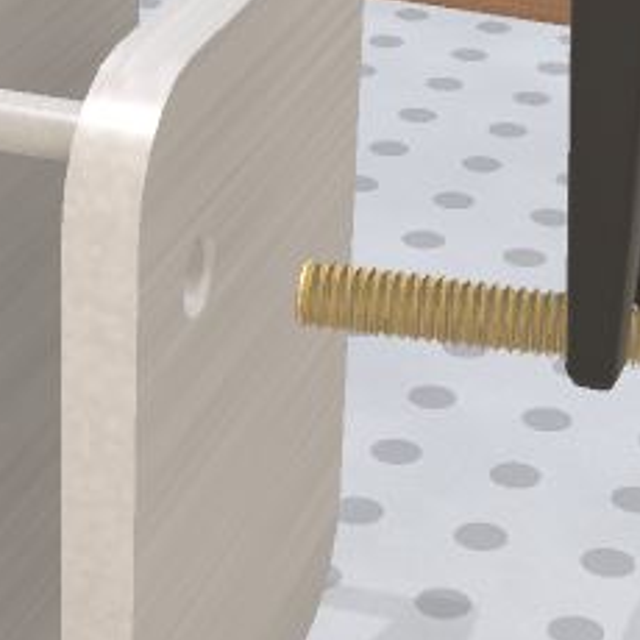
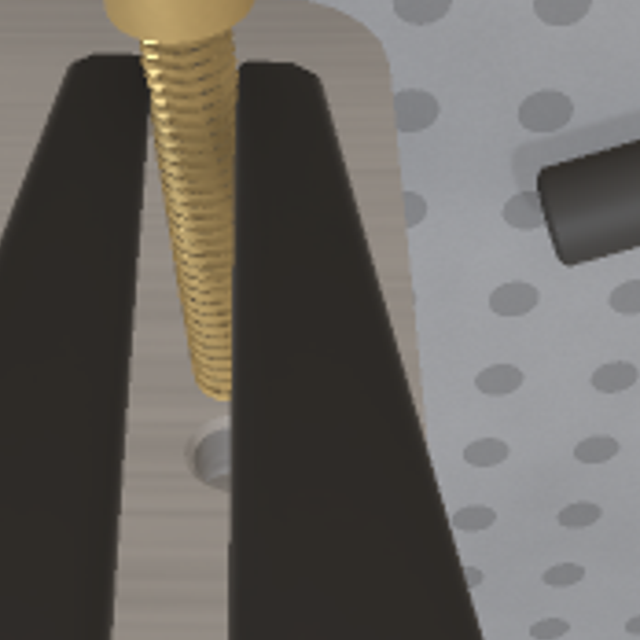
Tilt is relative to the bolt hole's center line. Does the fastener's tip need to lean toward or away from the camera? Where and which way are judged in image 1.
It needs to lean away from the camera.

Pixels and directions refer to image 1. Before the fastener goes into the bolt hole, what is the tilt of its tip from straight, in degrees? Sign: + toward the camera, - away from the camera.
+4°

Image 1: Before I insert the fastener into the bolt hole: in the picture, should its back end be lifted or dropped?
Dropped
